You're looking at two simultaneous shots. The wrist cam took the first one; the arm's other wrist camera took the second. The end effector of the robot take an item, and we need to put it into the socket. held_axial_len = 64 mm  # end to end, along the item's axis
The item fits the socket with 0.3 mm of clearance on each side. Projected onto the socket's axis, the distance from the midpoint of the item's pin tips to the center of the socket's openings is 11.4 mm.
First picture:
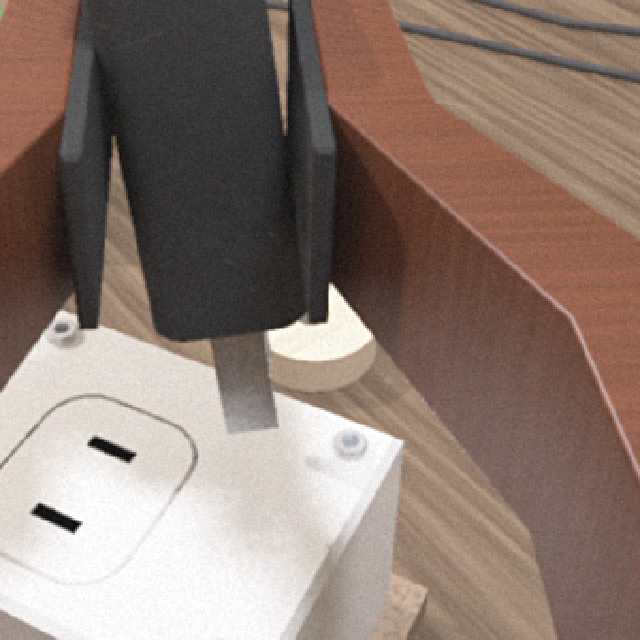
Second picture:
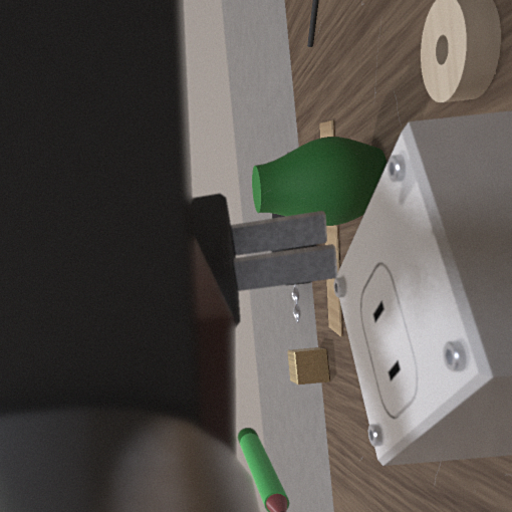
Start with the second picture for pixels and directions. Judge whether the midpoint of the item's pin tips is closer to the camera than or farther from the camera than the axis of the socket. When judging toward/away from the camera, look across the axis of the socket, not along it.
closer
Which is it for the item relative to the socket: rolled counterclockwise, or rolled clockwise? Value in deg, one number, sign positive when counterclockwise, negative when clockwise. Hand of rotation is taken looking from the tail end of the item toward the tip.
30
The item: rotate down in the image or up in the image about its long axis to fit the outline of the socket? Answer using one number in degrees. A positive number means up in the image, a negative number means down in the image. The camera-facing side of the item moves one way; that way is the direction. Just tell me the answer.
-30
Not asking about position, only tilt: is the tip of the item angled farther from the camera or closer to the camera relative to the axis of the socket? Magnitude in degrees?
closer, 10°
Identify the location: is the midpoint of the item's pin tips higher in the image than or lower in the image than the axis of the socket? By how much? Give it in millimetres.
higher, 19.6 mm
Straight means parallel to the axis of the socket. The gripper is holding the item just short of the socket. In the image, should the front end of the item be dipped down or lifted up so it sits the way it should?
down
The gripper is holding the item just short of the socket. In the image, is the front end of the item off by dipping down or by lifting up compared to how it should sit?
up
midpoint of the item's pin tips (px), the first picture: [251, 396]
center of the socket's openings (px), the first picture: [84, 482]
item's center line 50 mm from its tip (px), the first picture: [187, 30]
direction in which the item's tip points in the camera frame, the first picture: [0.15, 0.89, 0.44]
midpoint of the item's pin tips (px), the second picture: [331, 243]
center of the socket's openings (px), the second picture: [386, 340]
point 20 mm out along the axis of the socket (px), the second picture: [284, 350]
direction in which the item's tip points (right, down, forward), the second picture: [0.97, -0.13, -0.23]
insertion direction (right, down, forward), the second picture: [0.99, -0.10, -0.05]
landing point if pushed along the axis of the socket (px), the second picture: [393, 236]
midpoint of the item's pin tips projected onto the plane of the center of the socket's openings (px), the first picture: [251, 458]
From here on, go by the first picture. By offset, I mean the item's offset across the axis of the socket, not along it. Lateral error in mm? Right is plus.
21.8 mm
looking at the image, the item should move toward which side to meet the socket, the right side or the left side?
the left side
